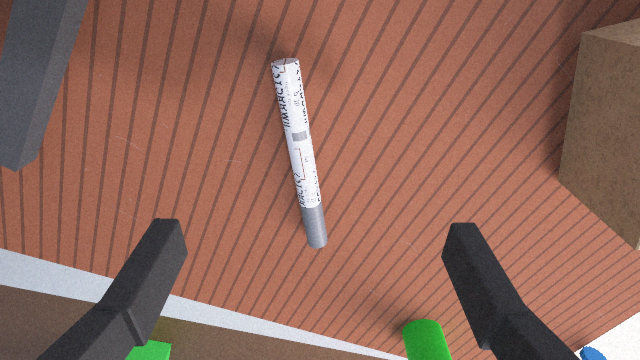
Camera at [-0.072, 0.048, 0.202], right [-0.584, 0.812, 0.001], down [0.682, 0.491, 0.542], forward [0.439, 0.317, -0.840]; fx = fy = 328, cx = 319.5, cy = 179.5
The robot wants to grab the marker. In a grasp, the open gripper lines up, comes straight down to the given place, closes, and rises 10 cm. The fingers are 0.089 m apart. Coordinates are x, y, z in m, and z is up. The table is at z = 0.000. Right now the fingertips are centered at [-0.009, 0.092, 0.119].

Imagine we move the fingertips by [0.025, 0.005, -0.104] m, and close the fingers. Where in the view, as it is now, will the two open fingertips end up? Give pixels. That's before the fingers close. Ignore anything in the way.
[232, 152] and [370, 155]

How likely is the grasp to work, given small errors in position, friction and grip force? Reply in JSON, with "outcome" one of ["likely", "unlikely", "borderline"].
{"outcome": "unlikely"}

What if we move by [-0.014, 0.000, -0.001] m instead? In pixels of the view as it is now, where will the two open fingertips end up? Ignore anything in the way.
[202, 209] and [475, 213]

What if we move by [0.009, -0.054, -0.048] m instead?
[94, 116] and [305, 120]

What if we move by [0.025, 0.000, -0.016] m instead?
[173, 246] and [387, 249]

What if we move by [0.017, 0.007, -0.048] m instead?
[217, 196] and [398, 199]

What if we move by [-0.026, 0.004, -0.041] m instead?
[252, 134] and [466, 137]

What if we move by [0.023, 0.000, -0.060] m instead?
[206, 183] and [376, 186]

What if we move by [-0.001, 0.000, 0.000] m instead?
[185, 235] and [446, 239]
